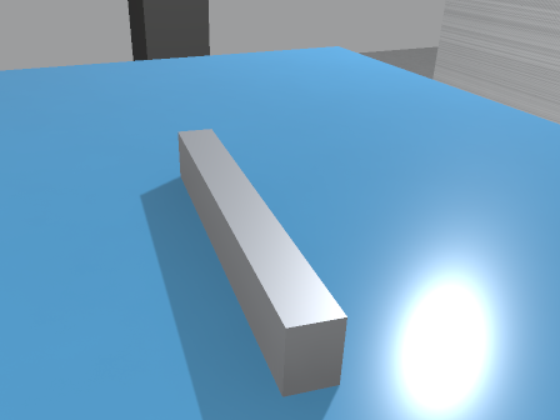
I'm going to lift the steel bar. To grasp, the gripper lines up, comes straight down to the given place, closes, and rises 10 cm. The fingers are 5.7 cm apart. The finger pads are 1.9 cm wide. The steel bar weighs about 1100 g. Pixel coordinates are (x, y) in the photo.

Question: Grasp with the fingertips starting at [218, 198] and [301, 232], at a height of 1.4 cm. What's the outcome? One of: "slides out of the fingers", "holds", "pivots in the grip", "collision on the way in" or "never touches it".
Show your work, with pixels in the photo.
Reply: Way in: a finger hits the steel bar at [204, 175].
Answer: collision on the way in
